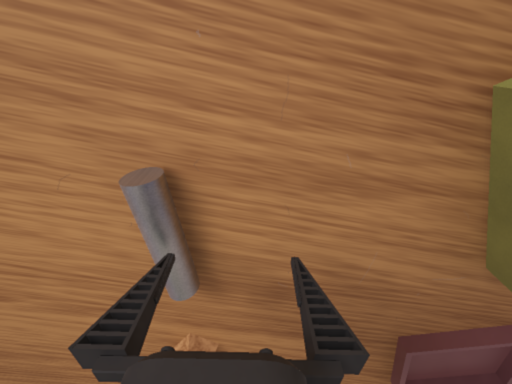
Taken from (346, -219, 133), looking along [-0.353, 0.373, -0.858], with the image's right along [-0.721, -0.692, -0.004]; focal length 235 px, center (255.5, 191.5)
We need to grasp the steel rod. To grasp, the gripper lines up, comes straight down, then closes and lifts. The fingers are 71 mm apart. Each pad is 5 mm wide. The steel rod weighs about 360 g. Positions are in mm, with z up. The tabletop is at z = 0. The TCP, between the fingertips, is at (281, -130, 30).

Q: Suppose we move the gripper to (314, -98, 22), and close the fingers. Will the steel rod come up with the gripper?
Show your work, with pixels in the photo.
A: Open fingertips: (105, 247) and (216, 250)
Their height above the table: 22 mm
Way in: clear.
The fingers overlap it by 2 mm from their tips.
They meet a corner or a slope.
That's too steep for friction to hold.
Answer: No.
